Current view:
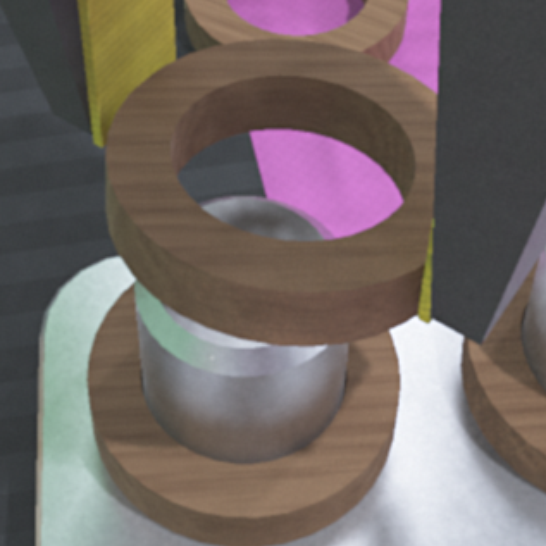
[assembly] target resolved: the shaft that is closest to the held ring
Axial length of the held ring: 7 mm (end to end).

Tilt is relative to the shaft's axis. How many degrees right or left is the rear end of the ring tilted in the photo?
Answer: 3° right.

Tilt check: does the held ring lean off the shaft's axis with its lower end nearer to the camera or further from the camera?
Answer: Nearer

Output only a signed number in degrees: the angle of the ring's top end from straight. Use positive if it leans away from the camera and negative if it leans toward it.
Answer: 7
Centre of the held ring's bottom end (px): [287, 208]
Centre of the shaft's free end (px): [243, 270]
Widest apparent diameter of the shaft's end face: 182 px
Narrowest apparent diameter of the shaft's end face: 148 px
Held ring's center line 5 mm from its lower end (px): [291, 170]
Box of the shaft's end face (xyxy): [153, 198, 334, 347]
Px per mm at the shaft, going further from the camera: 7.9
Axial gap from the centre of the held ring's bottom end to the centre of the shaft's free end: 10.3 mm
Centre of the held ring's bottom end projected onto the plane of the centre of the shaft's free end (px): [284, 270]
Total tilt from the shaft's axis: 8°
